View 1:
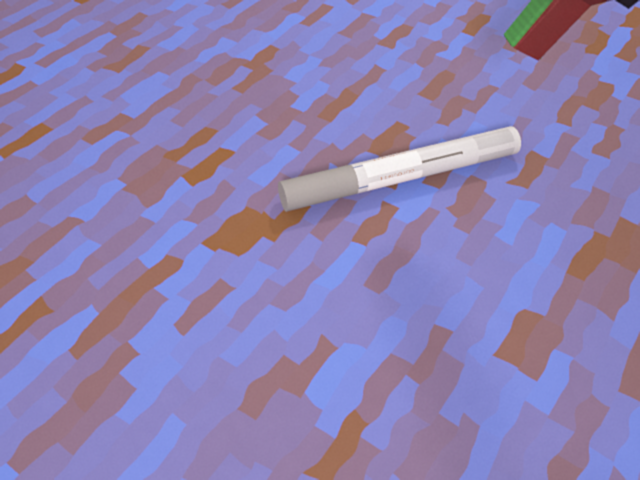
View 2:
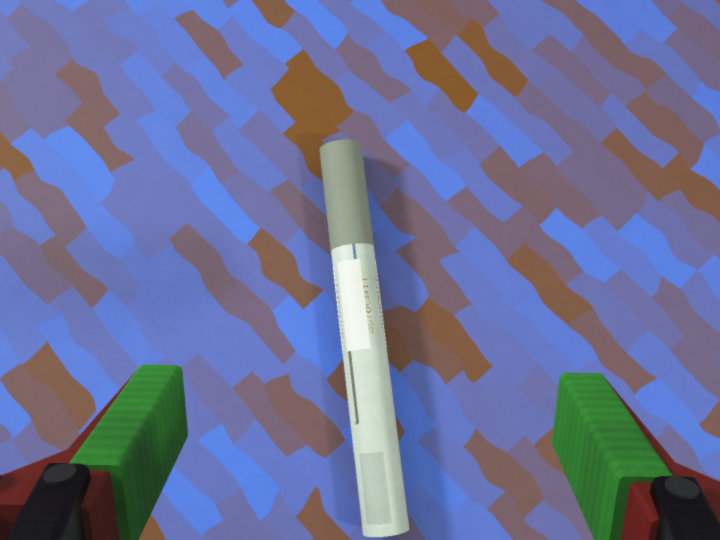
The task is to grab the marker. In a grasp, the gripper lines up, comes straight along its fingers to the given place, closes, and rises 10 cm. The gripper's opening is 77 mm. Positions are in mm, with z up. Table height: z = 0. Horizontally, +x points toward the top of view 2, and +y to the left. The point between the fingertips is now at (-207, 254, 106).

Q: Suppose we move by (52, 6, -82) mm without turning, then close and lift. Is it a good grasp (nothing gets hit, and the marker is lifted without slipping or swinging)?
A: No.

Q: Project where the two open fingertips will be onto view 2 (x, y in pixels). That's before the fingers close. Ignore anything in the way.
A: (242, 249) and (463, 252)

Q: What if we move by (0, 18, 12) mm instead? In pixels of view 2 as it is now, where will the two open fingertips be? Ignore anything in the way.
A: (76, 402) and (479, 410)
